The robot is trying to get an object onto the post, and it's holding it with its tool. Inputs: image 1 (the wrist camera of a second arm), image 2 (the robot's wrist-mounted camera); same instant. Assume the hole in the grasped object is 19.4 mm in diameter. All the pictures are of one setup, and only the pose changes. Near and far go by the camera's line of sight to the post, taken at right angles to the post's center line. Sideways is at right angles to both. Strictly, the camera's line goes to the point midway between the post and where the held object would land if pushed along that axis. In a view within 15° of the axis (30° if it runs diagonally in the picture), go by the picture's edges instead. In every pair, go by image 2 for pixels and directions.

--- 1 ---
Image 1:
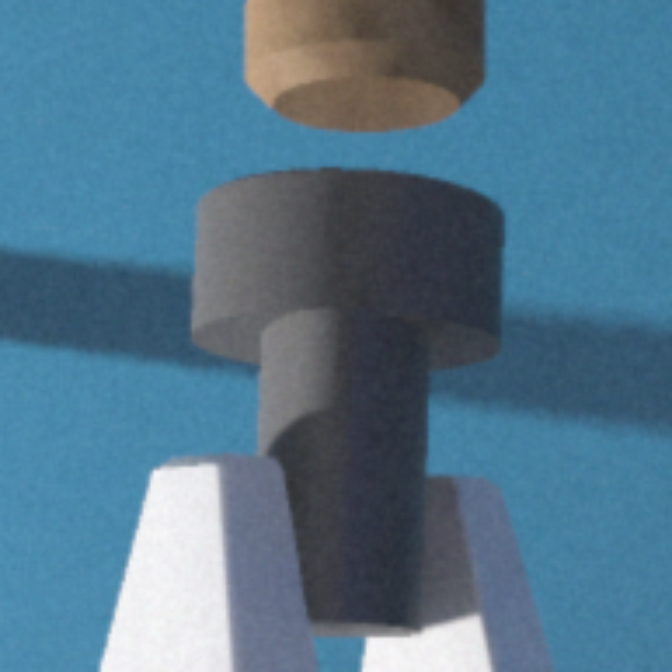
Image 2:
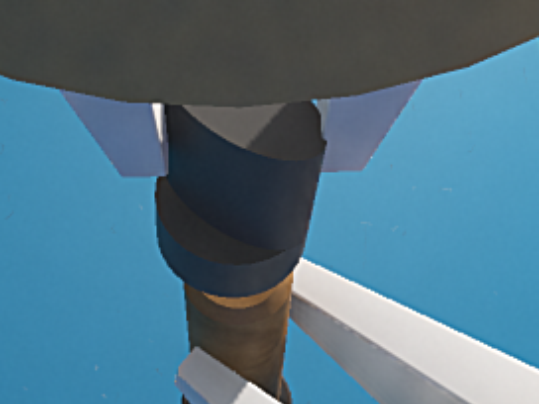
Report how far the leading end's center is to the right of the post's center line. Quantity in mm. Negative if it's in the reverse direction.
-1.0
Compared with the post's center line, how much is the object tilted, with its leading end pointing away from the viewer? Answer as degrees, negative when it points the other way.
-0.4
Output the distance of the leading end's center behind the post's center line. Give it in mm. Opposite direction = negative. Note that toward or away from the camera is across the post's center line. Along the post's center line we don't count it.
+2.2

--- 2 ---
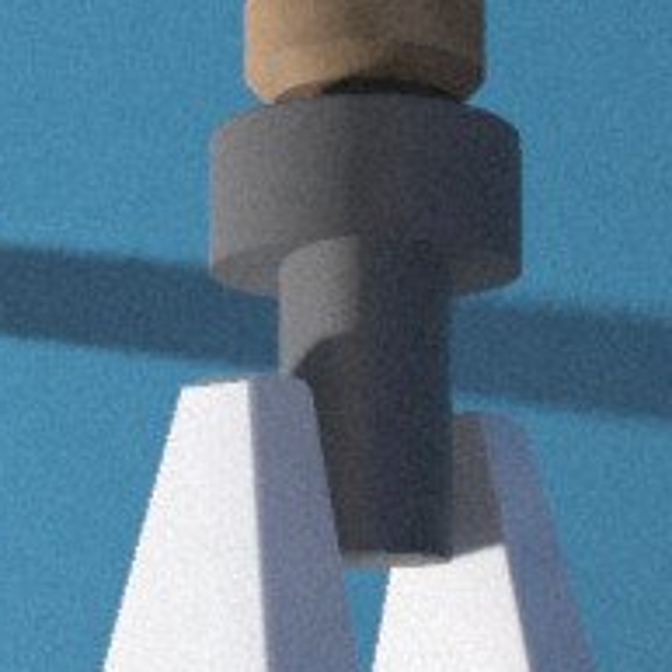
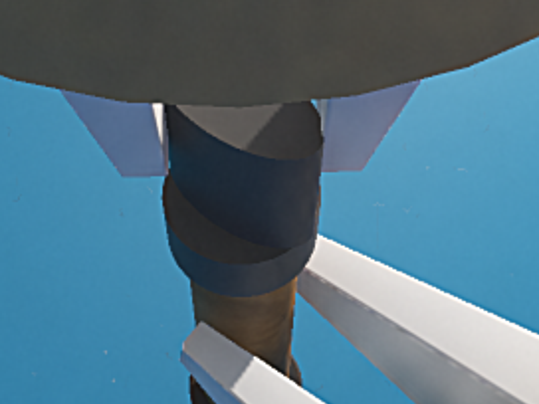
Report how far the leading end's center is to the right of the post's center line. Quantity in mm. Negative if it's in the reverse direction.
0.0
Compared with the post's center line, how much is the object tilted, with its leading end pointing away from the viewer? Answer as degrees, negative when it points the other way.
0.0
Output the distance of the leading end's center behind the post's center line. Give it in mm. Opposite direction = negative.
0.0

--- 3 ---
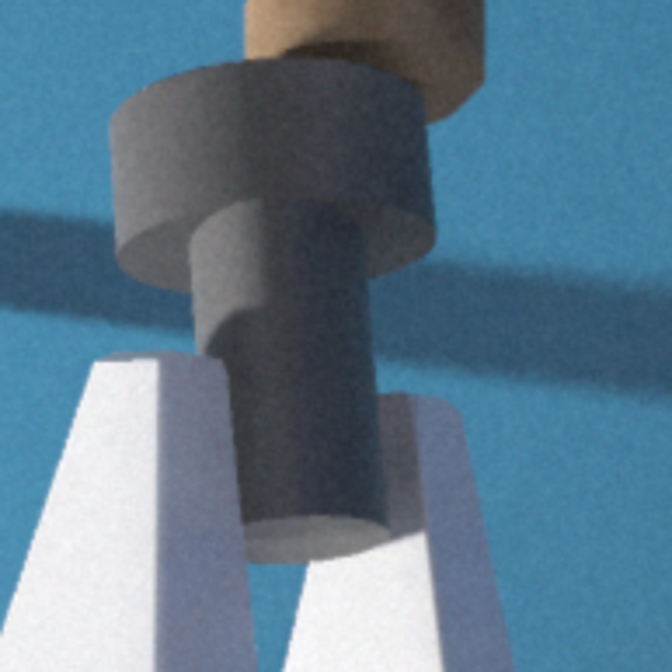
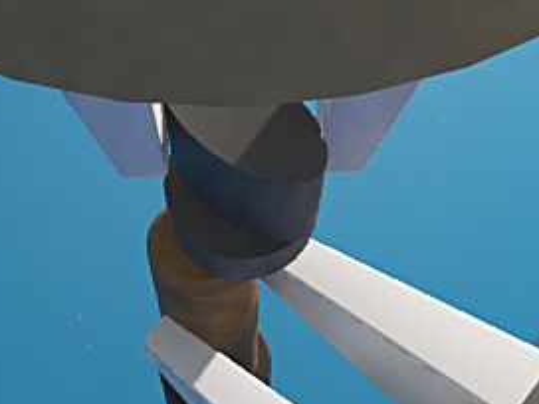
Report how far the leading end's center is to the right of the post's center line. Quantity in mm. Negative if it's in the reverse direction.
+6.5
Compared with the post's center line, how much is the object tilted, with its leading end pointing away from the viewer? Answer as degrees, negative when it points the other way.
+6.3
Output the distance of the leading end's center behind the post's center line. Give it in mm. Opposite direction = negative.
+3.9

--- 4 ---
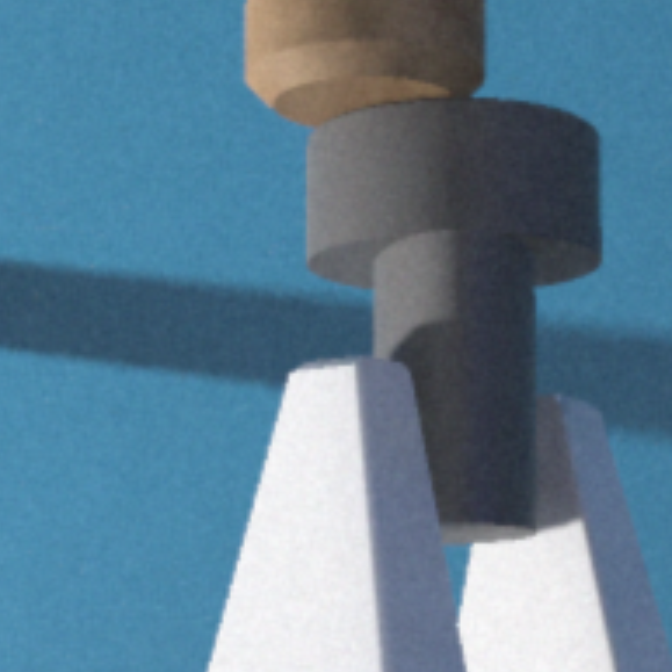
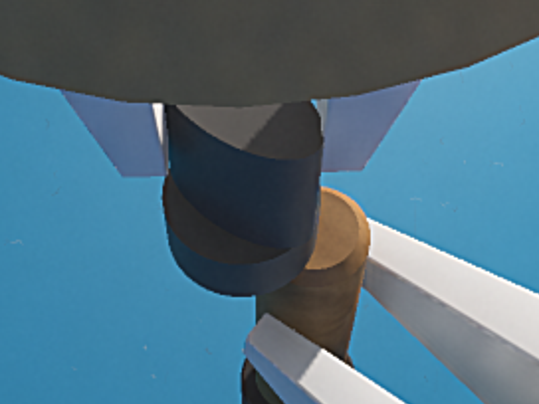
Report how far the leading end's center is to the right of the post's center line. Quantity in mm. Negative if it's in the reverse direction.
-11.0
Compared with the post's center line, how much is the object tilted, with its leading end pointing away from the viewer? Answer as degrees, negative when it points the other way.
0.0
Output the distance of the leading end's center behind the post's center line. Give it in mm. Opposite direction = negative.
-0.8

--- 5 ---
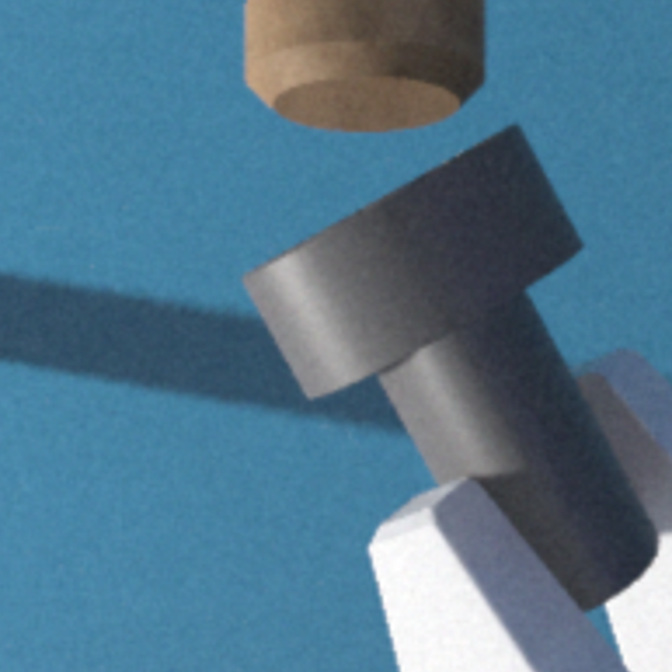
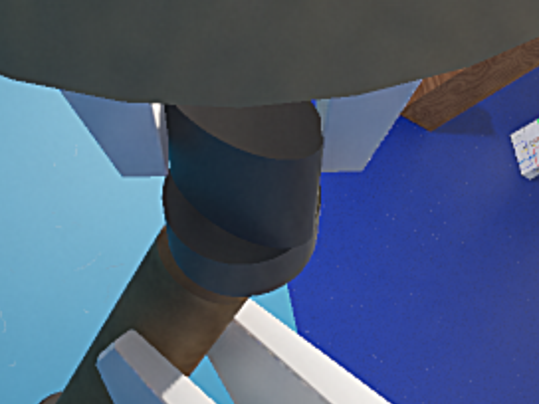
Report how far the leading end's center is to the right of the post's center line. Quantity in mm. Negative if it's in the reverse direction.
+1.8
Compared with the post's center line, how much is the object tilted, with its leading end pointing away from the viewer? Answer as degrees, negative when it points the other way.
+26.8
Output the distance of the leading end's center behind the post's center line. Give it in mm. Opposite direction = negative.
-1.3

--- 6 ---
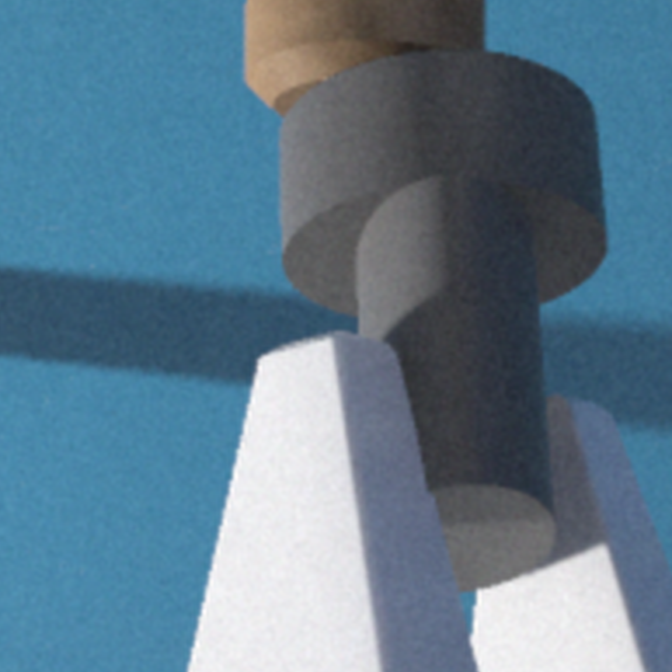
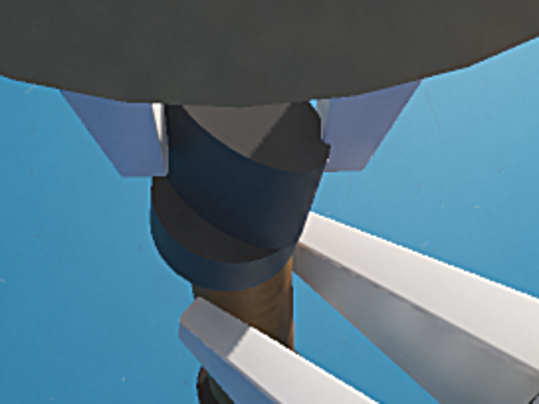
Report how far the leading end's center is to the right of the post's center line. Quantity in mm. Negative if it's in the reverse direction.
-1.7
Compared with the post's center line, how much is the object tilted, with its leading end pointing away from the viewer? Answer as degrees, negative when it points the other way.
+10.9
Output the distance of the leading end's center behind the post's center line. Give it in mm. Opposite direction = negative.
-5.5
